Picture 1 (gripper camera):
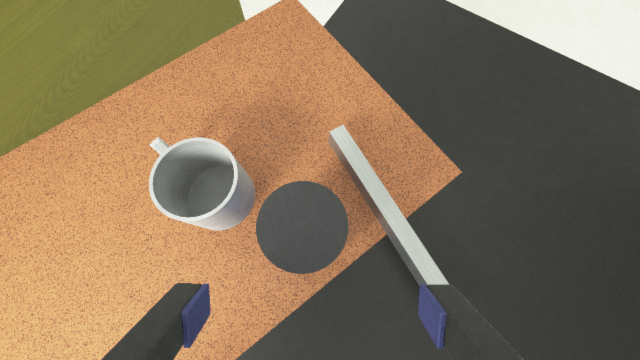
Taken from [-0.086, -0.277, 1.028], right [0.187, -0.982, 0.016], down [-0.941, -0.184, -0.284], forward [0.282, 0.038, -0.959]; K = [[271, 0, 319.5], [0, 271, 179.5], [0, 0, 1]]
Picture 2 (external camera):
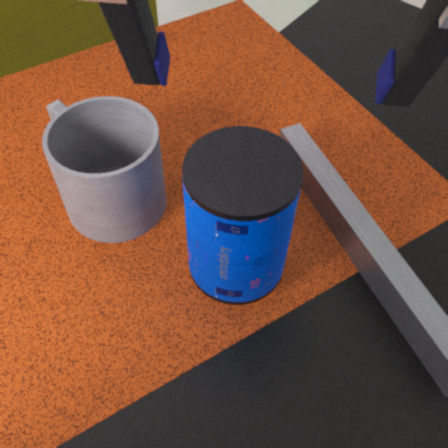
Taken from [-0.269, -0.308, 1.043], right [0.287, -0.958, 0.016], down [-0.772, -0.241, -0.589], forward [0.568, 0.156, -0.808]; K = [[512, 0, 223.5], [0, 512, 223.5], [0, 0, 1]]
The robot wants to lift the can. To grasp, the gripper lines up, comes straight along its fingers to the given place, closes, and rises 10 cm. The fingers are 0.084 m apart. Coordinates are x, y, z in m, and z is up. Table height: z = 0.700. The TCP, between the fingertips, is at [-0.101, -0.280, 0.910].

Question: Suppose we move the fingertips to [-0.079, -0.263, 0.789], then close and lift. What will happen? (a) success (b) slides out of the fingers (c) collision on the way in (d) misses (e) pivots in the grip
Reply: a

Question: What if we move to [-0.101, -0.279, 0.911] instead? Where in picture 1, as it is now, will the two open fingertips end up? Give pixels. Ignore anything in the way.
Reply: [206, 298] and [417, 298]

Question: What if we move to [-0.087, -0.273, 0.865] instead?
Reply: [234, 259] and [380, 259]

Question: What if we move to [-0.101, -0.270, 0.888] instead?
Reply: [208, 288] and [382, 289]

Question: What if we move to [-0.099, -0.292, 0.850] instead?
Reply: [266, 286] and [403, 287]

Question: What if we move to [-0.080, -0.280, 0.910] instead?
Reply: [225, 245] and [422, 246]

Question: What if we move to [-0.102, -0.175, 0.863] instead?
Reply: [63, 253] and [209, 254]

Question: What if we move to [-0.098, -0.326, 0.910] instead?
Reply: [325, 313] and [533, 314]

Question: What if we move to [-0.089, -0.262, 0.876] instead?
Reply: [207, 259] and [364, 260]
